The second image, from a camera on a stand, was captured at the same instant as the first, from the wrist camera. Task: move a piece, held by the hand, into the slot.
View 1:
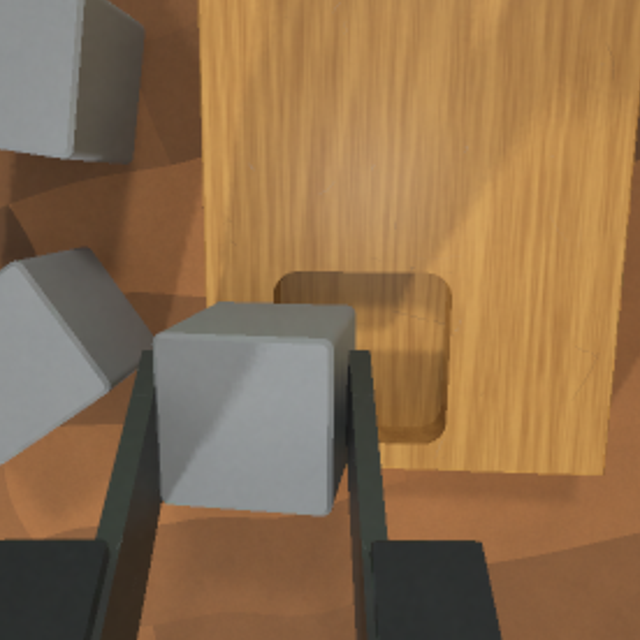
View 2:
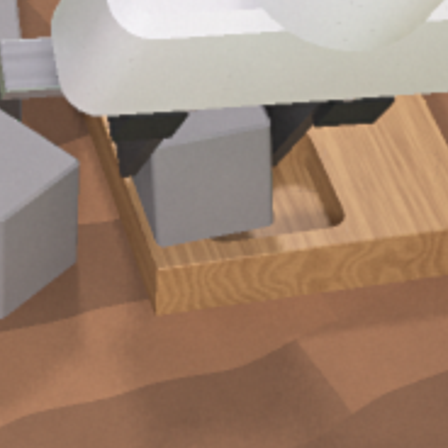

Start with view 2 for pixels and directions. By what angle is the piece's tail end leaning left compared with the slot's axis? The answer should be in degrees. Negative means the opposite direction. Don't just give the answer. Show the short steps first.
Leading end at (200, 197)
20 mm back along its center line: (196, 135)
If it were straight, that would be at (203, 134)
The difference has a component of 6.9 px left
At about 4.44 px/mm, that's 6.9 / 4.44 = 1.6 mm
Its tail end leans asin(1.6 / 20) = 5° that way, so its leading end points right
Final answer: 5
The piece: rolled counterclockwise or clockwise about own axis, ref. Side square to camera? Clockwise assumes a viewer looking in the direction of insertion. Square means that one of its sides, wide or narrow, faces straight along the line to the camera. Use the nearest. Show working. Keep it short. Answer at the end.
Across its leading end, its midline runs from (145, 207) to (254, 186)
Square to the camera, that would run from (143, 198) to (257, 195)
So it's rolled about 14° counterclockwise
Final answer: Counterclockwise
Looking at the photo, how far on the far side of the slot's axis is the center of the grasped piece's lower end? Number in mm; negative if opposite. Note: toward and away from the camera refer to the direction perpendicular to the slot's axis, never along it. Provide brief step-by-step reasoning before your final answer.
View 2: leading end at (200, 197), slot at (257, 184)
View 1: leading end at (284, 373), slot at (360, 359)
Let g be the gap along the axis, d the offset away from view 2's camera, and s the offset to the right in view 2
s ≈ -13.0 mm
In view 2 it looks -4.4 mm out along the axis: 0.72 g + 0.7 d + 0.01 s = -4.4
In view 1 it looks 3.6 mm out along the axis: 0.23 g - 0.93 d + 0.28 s = 3.6
Solving: g = 1.3 mm, d = -7.5 mm
Final answer: -7.5
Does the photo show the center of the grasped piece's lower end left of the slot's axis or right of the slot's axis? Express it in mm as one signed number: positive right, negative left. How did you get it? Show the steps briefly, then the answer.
Leading end at (200, 197), slot at (257, 184)
Gap along the axis ≈ 1.2 mm
Pushed straight in, it lands at (199, 200)
Its miss has a component of 56.5 px left
Scale that way ≈ 4.35 px/mm
Offset = 56.5 / 4.35 = 13.0 mm
Final answer: -13.0
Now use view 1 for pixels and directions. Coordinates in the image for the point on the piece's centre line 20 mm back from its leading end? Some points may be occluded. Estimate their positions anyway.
(260, 402)
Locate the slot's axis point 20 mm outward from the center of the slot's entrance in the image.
(359, 387)
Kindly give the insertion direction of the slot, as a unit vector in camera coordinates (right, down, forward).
[0.08, -0.21, 0.97]
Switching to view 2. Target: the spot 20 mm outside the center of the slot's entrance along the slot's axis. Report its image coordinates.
(262, 121)
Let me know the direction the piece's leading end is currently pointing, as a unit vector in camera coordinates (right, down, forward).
[0.15, 0.80, 0.58]
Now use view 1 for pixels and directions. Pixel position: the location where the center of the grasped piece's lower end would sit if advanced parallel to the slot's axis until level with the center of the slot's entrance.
(284, 371)
